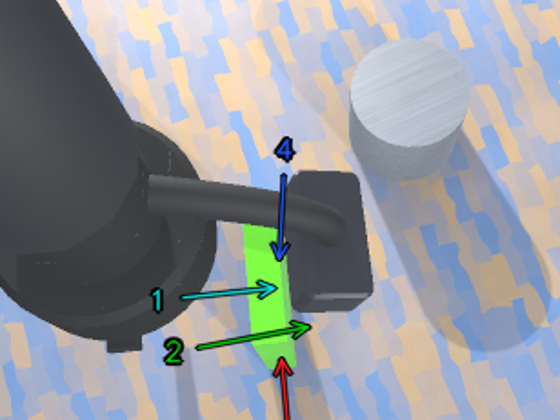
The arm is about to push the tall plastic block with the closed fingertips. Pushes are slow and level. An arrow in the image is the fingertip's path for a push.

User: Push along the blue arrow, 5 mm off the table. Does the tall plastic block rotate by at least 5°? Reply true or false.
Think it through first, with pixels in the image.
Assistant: The push goes from (283, 175) to (279, 258).
In the image, it goes mostly down.
The center of mass is at (271, 293). Projected to the push's height, it's at (276, 308).
The push's line passes through the center of mass.
Pushing down, through the center of mass, slides it with almost no turn.
Answer: false
